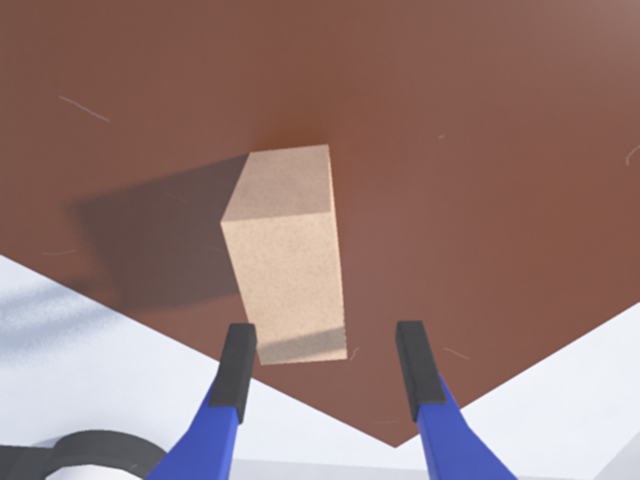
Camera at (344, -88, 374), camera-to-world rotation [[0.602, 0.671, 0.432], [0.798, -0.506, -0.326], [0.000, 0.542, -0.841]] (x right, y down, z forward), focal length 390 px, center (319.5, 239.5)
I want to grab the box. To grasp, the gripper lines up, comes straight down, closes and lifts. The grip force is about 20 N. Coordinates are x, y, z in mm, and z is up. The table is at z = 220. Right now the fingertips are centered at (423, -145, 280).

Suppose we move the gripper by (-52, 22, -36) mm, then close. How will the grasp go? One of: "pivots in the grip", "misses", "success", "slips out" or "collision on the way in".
misses

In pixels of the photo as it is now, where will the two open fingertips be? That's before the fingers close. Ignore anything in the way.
(218, 139) and (355, 136)

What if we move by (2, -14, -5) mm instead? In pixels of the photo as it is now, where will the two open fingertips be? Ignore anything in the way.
(233, 341) and (363, 340)

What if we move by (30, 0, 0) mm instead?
(310, 377) and (436, 376)

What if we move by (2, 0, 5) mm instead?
(258, 345) and (400, 343)

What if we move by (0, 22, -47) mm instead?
(310, 227) and (422, 225)

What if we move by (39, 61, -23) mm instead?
(454, 276) and (578, 274)

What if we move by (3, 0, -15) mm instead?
(267, 308) and (393, 306)
